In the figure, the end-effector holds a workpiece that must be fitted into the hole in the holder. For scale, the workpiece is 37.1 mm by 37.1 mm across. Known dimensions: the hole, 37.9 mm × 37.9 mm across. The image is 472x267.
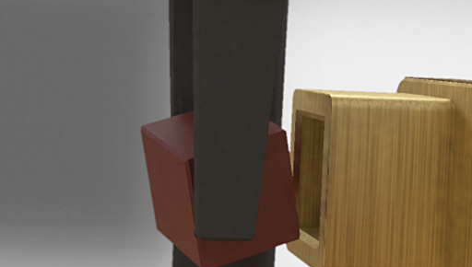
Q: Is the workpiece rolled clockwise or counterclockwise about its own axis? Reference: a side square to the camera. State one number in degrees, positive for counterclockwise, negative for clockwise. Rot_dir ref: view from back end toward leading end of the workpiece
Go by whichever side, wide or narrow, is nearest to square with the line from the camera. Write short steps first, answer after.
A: Across its leading end, its midline runs from (260, 115) to (274, 216)
Square to the camera, that would run from (251, 114) to (284, 219)
So it's rolled about 25° clockwise
Answer: -25
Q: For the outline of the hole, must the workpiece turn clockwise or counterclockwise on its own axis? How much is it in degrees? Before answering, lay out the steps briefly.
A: Across its leading end, its midline runs from (260, 115) to (274, 216)
Matched to the hole, that would run from (255, 113) to (280, 219)
So it's rolled about 14° clockwise
Answer: 14° counterclockwise
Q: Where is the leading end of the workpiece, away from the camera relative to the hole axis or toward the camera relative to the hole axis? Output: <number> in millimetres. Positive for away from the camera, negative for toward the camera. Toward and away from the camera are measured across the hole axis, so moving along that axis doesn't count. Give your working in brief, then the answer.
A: Leading end at (267, 166), hole at (306, 176)
Gap along the axis ≈ 13.1 mm
Pushed straight in, it lands at (307, 168)
Its miss has a component of 0.6 px toward the camera
Scale that way ≈ 0.7 px/mm
Offset = 0.6 / 0.7 = 0.9 mm
Answer: -0.9
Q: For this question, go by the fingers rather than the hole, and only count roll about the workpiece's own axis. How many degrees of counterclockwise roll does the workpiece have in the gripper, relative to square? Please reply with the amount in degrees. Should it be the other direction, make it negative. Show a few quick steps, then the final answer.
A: Across its leading end, its midline runs from (260, 115) to (274, 216)
Square in the fingers, that would run from (255, 113) to (280, 219)
So it's rolled about 14° clockwise
Answer: -14
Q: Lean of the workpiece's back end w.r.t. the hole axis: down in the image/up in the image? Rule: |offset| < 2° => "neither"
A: Down
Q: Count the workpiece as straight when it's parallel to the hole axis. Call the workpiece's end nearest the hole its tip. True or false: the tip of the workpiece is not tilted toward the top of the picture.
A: False
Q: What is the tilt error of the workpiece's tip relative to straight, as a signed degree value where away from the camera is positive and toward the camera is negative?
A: +12°
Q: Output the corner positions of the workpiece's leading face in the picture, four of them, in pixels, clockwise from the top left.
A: (236, 101), (286, 131), (300, 234), (250, 199)
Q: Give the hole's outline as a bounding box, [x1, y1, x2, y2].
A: [291, 115, 323, 244]
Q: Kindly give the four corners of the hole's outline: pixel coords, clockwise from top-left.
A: (296, 115), (323, 122), (317, 244), (291, 227)
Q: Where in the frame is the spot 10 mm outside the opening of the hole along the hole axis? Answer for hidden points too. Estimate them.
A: (276, 175)
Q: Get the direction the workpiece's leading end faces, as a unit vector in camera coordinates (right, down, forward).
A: [0.89, -0.24, 0.38]
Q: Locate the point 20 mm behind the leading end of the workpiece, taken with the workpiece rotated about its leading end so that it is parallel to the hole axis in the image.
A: (206, 164)
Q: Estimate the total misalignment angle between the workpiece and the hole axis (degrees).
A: 21
